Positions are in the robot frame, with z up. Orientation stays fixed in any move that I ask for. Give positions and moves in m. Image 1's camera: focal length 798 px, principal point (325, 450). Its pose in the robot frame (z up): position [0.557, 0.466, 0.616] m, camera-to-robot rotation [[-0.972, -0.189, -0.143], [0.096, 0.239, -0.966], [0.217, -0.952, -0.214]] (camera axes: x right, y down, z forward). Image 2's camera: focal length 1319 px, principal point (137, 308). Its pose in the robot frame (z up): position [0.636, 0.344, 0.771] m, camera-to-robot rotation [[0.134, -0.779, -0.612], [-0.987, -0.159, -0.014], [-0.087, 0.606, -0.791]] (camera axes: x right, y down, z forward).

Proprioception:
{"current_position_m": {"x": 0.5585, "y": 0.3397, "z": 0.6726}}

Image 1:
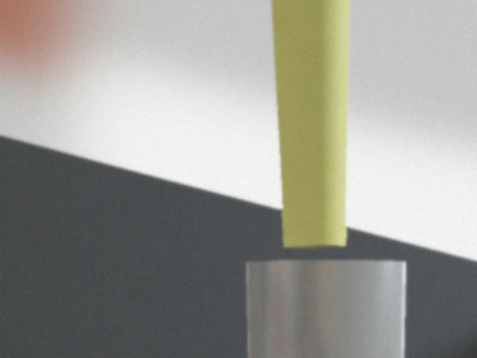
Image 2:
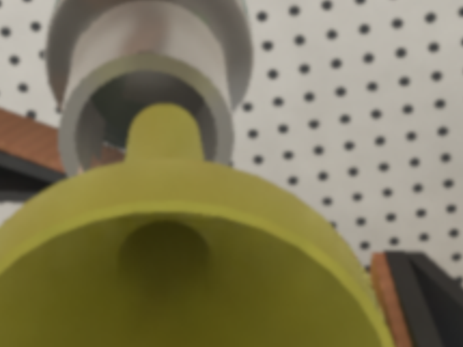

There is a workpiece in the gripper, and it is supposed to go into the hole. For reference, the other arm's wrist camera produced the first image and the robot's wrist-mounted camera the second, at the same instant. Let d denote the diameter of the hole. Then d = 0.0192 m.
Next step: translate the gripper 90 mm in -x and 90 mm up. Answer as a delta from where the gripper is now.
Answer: {"x": -0.0900, "y": 0.0000, "z": 0.0900}
